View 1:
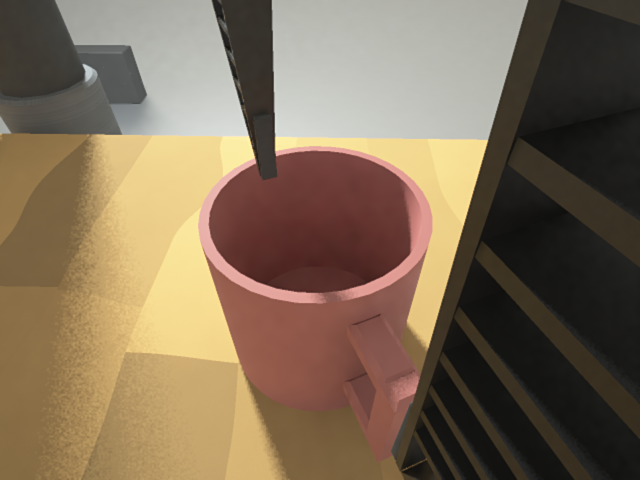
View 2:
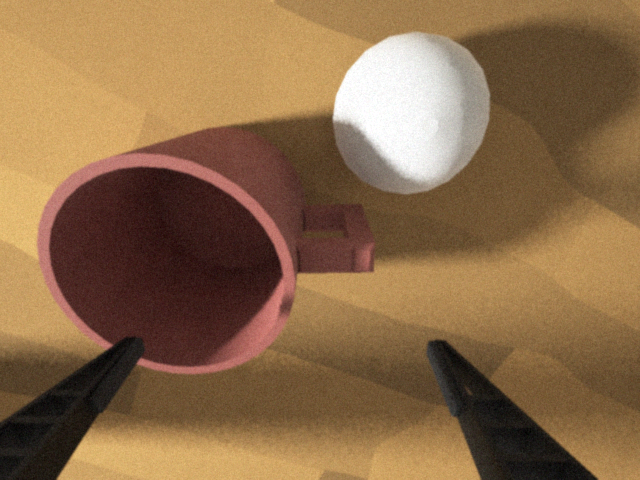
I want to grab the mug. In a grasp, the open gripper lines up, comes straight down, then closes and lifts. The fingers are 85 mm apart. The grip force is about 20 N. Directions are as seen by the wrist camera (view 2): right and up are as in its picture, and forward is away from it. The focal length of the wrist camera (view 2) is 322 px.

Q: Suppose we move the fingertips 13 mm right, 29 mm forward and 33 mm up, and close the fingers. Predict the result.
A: It's held firmly, and lifts cleanly.

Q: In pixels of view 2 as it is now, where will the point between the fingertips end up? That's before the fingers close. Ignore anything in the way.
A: (328, 237)

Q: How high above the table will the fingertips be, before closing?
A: 51 mm

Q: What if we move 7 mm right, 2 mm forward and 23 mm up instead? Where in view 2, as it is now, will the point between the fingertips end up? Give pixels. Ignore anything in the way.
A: (308, 268)

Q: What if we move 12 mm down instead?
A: (285, 383)

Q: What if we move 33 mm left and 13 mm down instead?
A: (175, 388)

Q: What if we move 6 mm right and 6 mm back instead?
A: (304, 352)
